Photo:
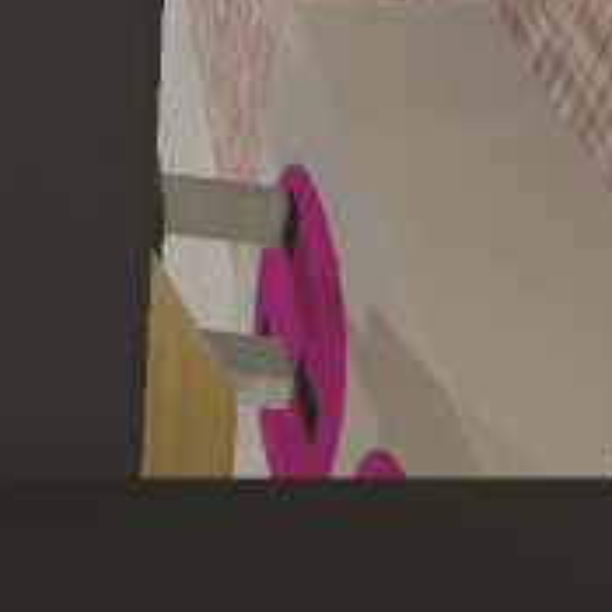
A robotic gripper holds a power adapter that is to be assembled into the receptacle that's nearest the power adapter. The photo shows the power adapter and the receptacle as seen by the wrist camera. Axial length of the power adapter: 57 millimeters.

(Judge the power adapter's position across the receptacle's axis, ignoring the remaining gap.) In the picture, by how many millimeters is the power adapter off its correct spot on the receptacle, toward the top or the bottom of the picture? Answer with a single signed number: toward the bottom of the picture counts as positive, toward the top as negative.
-1.3 mm

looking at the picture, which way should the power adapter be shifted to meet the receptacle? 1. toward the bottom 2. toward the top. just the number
1

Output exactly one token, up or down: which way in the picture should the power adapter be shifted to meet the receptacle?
down

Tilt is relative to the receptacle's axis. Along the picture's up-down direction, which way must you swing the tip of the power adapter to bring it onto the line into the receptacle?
Upward

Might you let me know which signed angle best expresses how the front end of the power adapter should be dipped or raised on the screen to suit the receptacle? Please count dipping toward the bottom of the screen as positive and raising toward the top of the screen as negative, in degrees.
-6°
